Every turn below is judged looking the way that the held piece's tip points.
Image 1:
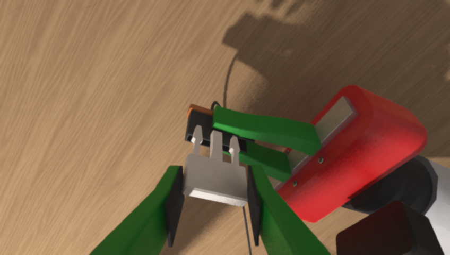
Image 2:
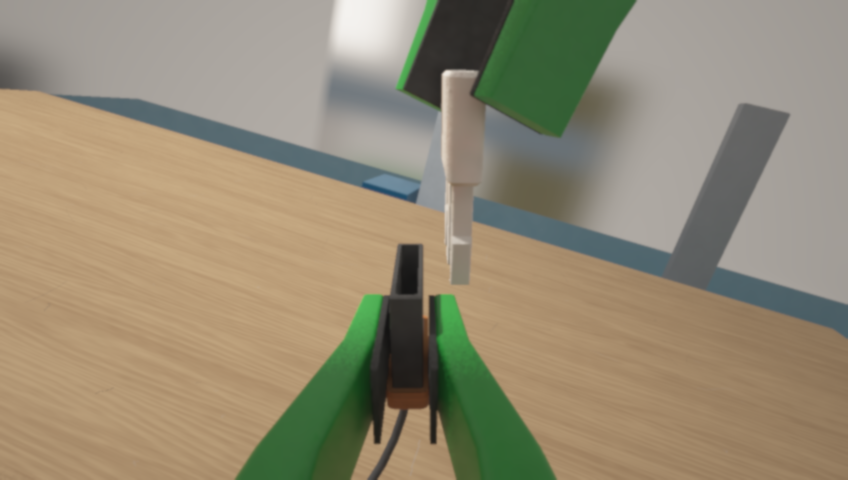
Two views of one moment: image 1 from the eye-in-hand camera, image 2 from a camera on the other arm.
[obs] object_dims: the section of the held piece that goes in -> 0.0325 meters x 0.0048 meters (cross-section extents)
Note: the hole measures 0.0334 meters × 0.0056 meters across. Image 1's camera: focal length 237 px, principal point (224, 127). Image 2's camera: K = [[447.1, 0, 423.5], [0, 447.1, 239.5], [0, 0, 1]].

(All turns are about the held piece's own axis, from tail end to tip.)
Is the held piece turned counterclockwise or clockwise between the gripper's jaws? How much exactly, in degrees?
clockwise, 24°
